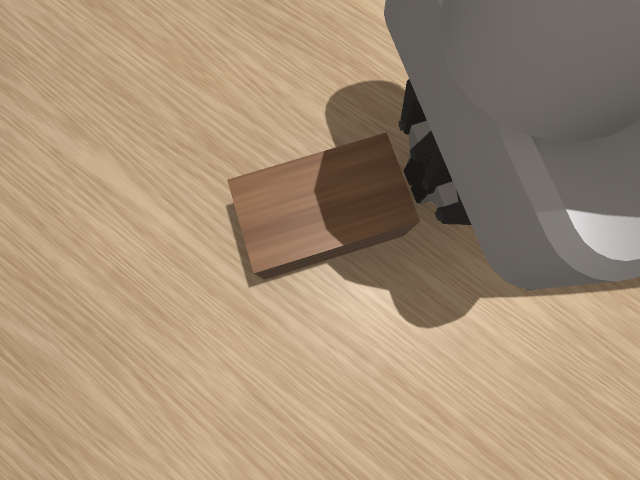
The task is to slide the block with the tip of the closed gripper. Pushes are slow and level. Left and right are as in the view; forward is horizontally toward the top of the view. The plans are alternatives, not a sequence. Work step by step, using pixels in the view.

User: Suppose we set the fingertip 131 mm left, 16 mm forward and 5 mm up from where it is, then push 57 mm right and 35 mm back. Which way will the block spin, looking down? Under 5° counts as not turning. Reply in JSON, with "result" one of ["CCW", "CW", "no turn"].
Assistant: Center of mass: [322, 210]
Path: [175, 147] to [286, 214]
Looking along the push, its line passes 9 mm right of the center of mass.
Pushing on the right turns it counterclockwise.
Answer: {"result": "CCW"}

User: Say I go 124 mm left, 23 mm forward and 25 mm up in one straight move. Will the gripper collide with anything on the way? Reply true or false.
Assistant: Path of the gripper's tip: [431, 179] to [176, 113]
Height above the table: 5 mm to 30 mm
After 10 mm, a finger hits the block at [384, 134].
Answer: true
